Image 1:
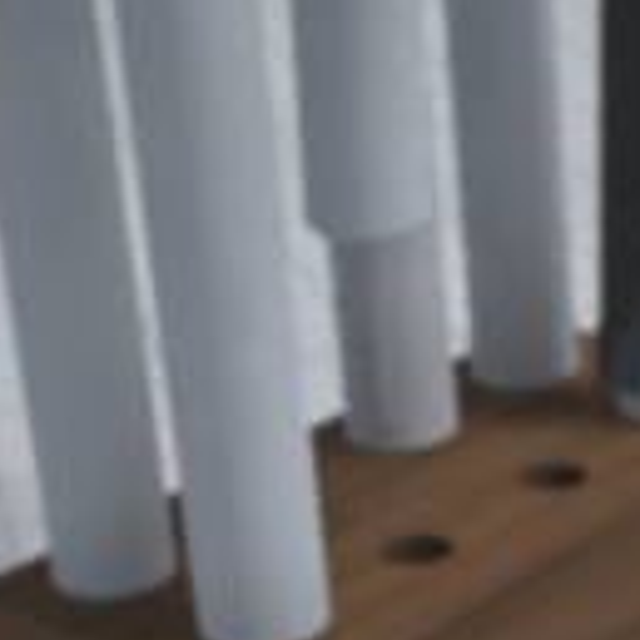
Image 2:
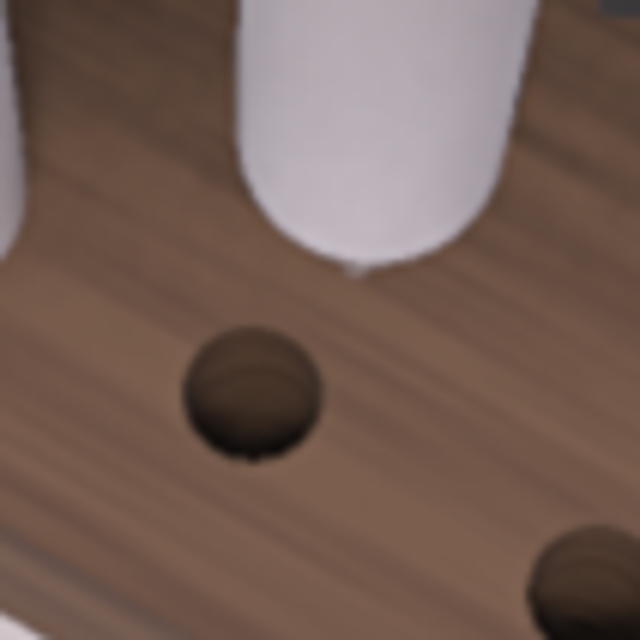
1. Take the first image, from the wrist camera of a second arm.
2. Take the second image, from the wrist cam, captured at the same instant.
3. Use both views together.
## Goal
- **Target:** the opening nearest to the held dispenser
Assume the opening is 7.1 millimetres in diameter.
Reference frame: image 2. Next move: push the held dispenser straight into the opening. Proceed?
No. Swing the held dispenser's rear end 2.4 degrees to the far side, pivoting on its tip. Shift the held dispenser 4.5 mm left and 4.0 mm to the near side. Then guide it straight in.
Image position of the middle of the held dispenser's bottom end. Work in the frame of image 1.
(379, 430)
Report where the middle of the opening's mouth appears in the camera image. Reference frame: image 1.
(417, 550)
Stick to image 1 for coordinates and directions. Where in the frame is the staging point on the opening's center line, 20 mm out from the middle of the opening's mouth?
(398, 343)
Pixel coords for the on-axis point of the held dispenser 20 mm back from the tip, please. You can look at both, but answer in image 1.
(367, 219)
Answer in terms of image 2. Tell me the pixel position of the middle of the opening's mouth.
(252, 394)
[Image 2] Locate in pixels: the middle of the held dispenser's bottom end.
(356, 263)
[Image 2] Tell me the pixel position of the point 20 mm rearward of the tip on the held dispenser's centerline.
(371, 136)
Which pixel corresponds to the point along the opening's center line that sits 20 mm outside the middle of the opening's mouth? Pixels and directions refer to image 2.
(256, 269)
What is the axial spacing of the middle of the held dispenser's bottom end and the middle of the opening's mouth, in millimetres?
9.9
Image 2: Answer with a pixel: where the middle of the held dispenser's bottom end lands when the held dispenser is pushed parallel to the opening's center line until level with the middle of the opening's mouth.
(349, 324)
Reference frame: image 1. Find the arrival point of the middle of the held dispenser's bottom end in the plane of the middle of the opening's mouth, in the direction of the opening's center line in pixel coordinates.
(389, 528)
